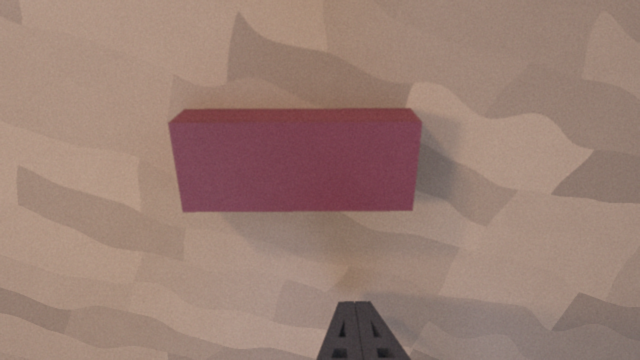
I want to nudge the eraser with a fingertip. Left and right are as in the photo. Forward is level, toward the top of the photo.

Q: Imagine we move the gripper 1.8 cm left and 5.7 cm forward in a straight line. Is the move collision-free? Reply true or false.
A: false
